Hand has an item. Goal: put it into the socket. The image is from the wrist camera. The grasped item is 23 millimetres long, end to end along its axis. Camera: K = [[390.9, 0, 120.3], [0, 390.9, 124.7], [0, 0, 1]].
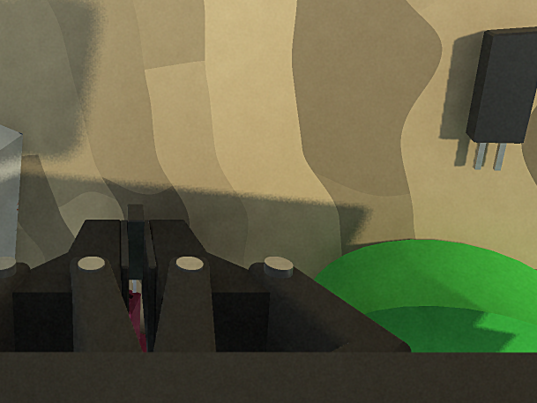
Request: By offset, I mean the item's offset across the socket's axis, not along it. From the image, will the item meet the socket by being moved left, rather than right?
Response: Yes

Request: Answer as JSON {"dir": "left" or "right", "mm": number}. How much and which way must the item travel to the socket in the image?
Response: {"dir": "left", "mm": 1.4}

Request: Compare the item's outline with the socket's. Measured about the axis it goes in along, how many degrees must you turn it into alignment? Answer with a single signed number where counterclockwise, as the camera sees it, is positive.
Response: -23 degrees

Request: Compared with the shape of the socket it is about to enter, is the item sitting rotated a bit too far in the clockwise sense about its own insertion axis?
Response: No
